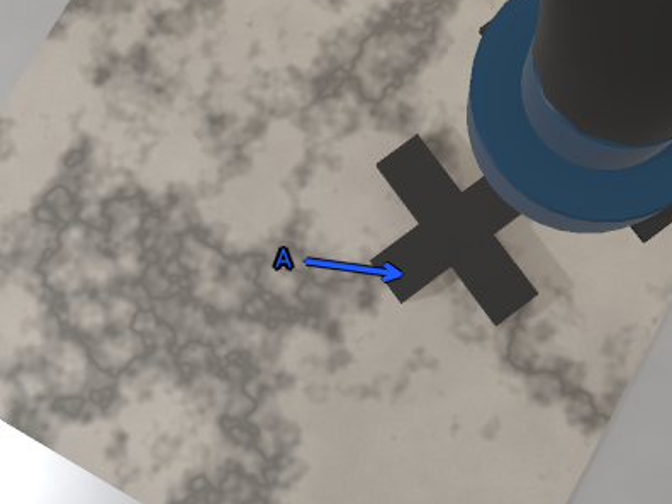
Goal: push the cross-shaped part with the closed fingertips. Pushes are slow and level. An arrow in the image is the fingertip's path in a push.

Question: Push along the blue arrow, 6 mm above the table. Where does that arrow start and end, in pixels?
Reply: From (307, 261) to (399, 274)

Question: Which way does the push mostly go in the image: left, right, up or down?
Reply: right

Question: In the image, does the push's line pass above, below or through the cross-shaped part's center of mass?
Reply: Below it

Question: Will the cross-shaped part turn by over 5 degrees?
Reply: Yes
